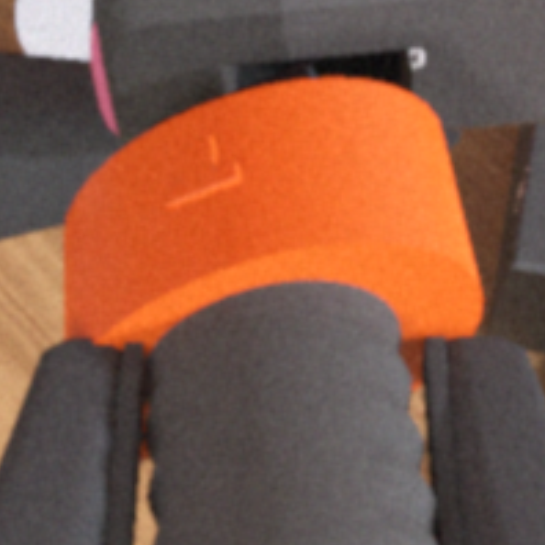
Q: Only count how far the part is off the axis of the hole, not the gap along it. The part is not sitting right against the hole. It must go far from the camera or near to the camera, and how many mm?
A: Far from the camera, by 1 mm.
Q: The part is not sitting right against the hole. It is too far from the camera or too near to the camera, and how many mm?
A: Too near to the camera, by 1 mm.
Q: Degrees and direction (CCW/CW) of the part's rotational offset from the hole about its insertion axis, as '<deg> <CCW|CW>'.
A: 19 CCW
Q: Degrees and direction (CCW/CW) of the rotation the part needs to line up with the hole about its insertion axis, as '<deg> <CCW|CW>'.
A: 19 CW
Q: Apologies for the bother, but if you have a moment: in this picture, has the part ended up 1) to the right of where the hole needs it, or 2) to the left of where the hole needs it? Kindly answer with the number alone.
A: 2
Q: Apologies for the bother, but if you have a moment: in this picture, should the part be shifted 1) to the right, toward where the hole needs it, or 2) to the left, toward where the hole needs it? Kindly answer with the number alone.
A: 1
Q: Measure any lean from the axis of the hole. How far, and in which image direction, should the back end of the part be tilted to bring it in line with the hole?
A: 3° to the left
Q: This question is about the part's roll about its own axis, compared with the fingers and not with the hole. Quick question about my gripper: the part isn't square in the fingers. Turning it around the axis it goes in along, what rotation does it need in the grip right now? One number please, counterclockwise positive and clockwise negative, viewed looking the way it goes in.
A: -24°
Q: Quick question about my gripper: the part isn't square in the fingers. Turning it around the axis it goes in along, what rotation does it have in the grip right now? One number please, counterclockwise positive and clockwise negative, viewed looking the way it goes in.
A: 24°
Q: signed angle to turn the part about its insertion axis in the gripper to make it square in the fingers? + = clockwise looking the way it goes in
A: +24°
